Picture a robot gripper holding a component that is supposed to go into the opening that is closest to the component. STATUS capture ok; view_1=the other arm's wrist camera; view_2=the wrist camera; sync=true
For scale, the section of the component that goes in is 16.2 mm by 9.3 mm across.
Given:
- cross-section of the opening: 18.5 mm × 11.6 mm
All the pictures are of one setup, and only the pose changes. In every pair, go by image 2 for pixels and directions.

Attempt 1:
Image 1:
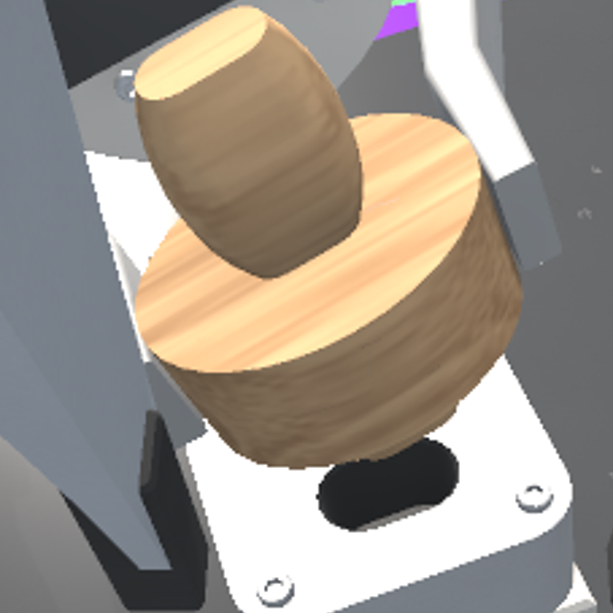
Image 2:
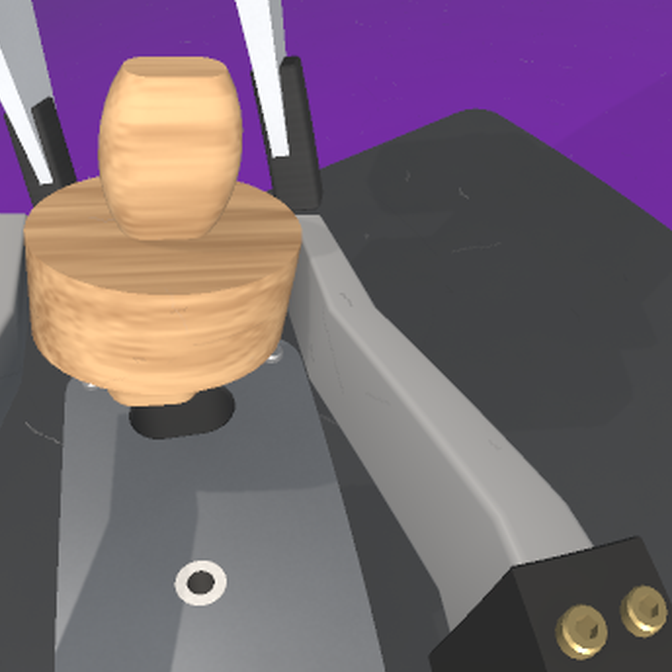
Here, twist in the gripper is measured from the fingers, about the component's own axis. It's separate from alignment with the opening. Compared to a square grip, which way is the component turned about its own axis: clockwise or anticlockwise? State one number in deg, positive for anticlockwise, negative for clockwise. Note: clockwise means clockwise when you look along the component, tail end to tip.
4
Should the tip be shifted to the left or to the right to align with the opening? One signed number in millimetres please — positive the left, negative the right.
-4
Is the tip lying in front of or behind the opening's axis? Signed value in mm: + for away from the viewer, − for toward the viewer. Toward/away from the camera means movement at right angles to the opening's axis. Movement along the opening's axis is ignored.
-2

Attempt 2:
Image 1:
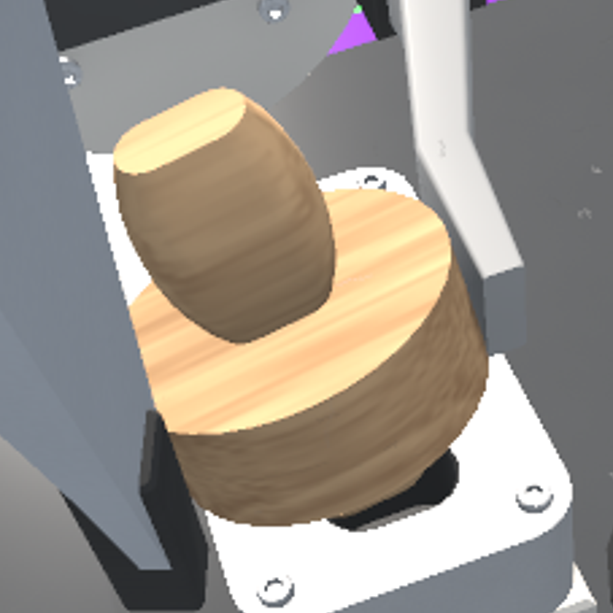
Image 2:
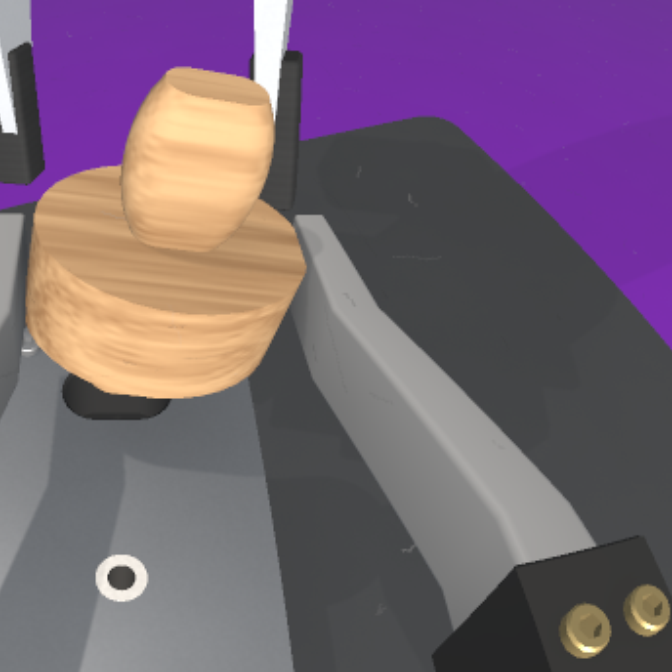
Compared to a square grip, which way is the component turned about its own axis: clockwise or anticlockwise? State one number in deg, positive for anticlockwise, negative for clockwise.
0
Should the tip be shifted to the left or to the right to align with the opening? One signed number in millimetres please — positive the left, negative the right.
2
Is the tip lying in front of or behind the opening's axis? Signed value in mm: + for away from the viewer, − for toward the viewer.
1

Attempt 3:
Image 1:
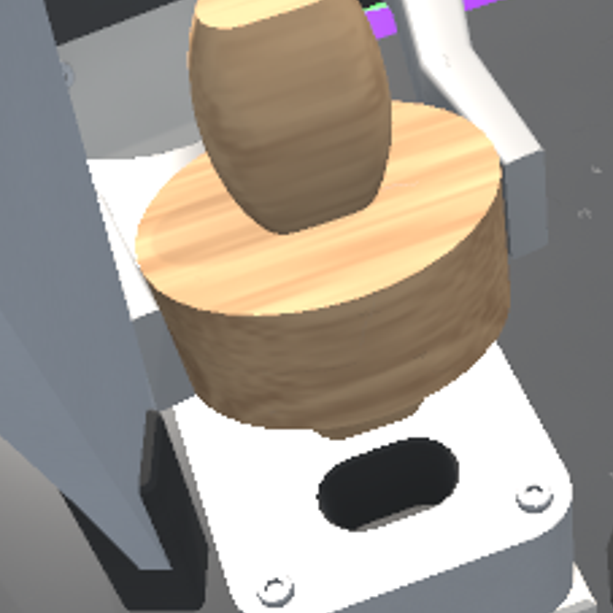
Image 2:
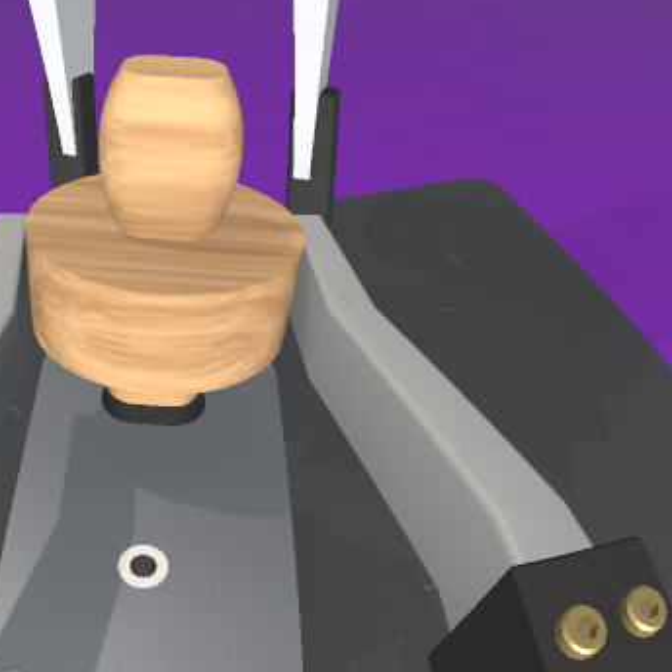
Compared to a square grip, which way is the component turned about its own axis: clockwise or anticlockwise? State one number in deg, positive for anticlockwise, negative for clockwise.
-6
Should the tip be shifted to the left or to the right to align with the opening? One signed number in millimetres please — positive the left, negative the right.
0
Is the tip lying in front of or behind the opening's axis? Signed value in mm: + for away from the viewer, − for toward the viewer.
-6
